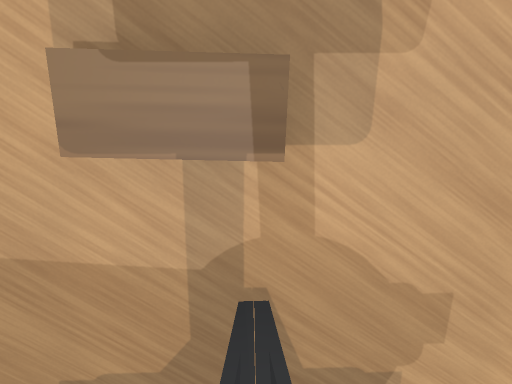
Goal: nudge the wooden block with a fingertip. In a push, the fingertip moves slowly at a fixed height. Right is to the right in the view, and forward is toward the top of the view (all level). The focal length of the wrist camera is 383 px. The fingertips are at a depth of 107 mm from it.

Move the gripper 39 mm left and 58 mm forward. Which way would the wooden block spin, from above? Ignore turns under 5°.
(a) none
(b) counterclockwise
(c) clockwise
c
